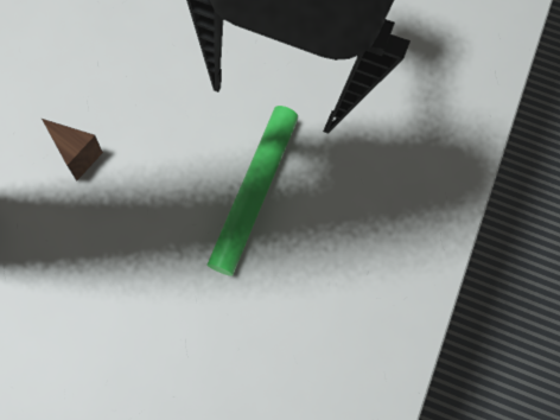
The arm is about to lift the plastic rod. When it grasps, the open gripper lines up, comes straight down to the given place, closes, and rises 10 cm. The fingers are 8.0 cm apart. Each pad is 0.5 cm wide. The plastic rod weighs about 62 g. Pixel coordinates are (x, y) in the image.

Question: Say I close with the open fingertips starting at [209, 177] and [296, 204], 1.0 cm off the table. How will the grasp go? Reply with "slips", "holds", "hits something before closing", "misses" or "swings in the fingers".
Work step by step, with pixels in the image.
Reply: Way in: clear.
The fingers overlap it by 1.4 cm from their tips.
Width at the pads: 2.3 cm
Once gripped, the pads press on it about 5° from head-on.
Weight: about 62 g
Center of mass: [254, 189], 0.2 cm horizontally from the middle of where it's gripped
The pads can hold that.
Answer: holds
